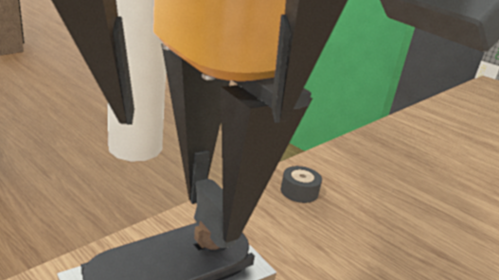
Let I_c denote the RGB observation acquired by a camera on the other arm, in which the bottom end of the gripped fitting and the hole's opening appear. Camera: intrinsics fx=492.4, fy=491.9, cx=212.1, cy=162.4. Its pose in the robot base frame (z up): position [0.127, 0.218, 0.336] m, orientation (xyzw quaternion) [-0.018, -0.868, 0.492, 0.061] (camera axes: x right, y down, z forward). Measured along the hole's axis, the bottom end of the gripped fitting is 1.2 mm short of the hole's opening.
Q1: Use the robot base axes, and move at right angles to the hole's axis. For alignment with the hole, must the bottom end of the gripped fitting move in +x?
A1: no

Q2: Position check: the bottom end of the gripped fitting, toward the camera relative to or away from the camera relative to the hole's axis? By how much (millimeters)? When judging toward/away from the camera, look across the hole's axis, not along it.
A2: toward, 2.8 mm

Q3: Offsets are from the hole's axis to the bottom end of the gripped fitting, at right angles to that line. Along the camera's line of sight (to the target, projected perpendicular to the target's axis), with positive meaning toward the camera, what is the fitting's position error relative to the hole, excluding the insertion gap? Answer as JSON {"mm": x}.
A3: {"mm": 2.8}

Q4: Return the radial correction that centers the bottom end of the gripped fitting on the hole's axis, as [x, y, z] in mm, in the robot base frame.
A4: [-0.8, -2.7, 0.0]

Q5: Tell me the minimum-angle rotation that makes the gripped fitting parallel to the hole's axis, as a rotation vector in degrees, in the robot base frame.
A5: [-2, -1, 0]

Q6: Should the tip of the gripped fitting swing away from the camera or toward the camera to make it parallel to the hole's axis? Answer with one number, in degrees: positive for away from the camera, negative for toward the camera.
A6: 2

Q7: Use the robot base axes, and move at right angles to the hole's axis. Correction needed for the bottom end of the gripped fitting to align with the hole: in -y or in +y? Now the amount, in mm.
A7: -y, 2.7 mm

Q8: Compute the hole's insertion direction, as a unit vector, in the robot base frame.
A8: [0.00, 0.00, -1.00]

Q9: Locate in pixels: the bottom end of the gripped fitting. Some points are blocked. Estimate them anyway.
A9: (212, 243)

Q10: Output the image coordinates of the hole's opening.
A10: (213, 241)

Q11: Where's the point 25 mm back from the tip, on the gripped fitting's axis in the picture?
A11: (216, 201)

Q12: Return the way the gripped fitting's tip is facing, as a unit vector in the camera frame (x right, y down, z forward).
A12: [-0.07, 0.87, 0.48]

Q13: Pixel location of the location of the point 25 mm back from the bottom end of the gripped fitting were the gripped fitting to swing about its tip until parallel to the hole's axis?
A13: (217, 202)

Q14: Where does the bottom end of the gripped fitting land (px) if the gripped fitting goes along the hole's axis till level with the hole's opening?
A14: (212, 244)
